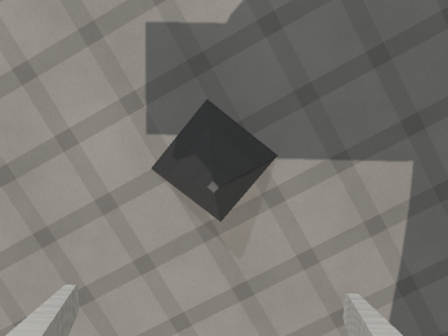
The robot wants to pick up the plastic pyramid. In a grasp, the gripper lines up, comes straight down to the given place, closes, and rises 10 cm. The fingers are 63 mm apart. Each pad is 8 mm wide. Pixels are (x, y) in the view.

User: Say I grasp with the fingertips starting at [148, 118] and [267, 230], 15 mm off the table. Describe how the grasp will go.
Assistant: It's held firmly, and lifts cleanly.
